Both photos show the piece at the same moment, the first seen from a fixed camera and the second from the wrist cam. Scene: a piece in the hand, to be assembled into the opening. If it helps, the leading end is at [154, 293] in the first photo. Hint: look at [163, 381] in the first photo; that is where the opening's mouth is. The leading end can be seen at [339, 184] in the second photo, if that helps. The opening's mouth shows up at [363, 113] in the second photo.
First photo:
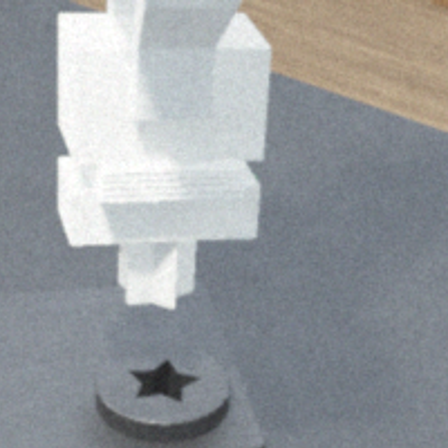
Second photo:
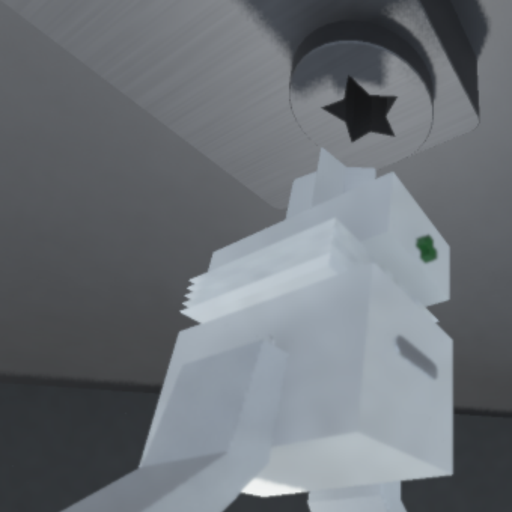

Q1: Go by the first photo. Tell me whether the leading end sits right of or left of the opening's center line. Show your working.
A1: Leading end at [154, 293], opening at [163, 381]
Gap along the axis ≈ 29.8 mm
Pushed straight in, it lands at [152, 372]
Its miss has a component of 10.3 px left
Scale that way ≈ 3.13 px/mm
Offset = 10.3 / 3.13 = 3.3 mm
So: Left

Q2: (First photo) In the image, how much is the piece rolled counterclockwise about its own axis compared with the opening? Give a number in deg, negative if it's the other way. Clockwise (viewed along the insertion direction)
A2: 0

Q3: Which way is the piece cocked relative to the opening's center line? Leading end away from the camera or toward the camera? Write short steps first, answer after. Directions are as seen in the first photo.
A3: Leading end at [154, 293]
50 mm back along its center line: [159, 136]
If it were straight, that would be at [157, 144]
The difference has a component of 9.8 px away from the camera
At about 1.65 px/mm, that's 9.8 / 1.65 = 5.9 mm
Its tail end leans asin(5.9 / 50) = 7° that way, so its leading end points toward the camera
So: Toward

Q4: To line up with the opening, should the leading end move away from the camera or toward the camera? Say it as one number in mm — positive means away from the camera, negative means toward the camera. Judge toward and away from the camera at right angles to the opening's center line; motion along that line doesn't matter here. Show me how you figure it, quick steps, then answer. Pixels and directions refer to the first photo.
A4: The first photo: leading end at [154, 293], opening at [163, 381]
The second photo: leading end at [339, 184], opening at [363, 113]
Let g be the gap along the axis, d the offset away from the first photo's camera, and s the offset to the right in the first photo
s ≈ -3.3 mm
In the first photo it looks 27.0 mm out along the axis: 0.81 g + 0.59 d = 27.0
In the second photo it looks 18.0 mm out along the axis: 0.67 g - 0.65 d - 0.35 s = 18.0
Solving: g = 29.8 mm, d = 4.8 mm
So: -4.8

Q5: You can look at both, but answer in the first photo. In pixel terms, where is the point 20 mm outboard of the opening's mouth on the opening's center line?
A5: [164, 329]

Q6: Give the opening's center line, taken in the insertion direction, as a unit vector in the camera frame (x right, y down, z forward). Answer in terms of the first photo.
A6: [-0.06, 0.74, 0.67]

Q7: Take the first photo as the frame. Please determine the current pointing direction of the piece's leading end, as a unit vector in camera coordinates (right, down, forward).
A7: [-0.07, 0.82, 0.57]

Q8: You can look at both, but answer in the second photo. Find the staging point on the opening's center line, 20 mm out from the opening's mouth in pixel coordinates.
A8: [360, 165]

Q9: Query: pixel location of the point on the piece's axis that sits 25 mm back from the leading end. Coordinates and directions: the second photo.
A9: [329, 255]

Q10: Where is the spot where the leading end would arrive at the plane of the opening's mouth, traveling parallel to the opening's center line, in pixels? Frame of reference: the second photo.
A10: [345, 102]

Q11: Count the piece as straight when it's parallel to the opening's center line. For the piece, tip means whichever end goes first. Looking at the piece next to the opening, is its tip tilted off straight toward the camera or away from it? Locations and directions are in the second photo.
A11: Its tip is tilted off away from the camera.

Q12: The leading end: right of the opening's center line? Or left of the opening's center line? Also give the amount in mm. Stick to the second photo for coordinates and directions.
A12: Left, 5.3 mm
